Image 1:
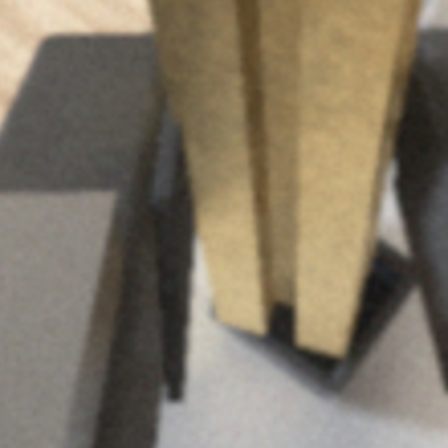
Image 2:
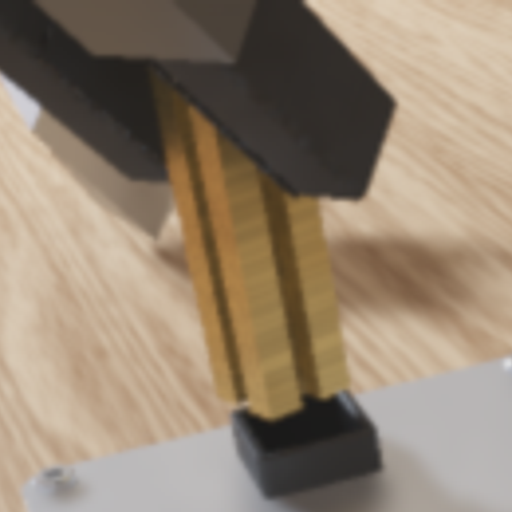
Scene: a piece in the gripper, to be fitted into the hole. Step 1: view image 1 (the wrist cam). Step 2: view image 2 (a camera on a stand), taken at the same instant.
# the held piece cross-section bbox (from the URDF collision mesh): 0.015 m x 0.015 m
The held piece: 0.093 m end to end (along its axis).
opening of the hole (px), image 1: [318, 285]
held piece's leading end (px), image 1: [298, 278]
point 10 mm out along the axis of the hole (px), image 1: [325, 265]
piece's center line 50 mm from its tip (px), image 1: [301, 101]
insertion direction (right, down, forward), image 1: [-0.09, 0.29, 0.95]
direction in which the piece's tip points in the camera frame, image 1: [-0.02, 0.34, 0.94]
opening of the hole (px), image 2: [302, 419]
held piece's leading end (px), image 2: [283, 392]
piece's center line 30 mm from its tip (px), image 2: [245, 194]
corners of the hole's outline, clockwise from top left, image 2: [241, 411], [335, 388], [364, 427], [266, 452]
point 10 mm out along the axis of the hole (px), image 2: [291, 358]
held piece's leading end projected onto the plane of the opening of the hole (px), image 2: [288, 416]
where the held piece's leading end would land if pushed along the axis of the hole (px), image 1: [296, 286]
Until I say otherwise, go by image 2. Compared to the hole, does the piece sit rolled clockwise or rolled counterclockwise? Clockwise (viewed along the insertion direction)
counterclockwise
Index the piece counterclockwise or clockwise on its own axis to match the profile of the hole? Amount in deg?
clockwise, 20°
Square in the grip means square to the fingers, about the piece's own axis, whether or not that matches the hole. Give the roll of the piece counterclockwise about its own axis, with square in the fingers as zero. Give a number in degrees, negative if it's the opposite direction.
-18
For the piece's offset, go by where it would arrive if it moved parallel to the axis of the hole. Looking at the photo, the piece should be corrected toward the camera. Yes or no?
Yes
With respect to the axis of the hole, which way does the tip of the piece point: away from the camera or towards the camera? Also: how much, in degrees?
towards, 5°
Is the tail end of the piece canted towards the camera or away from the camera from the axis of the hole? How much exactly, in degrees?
away, 5°
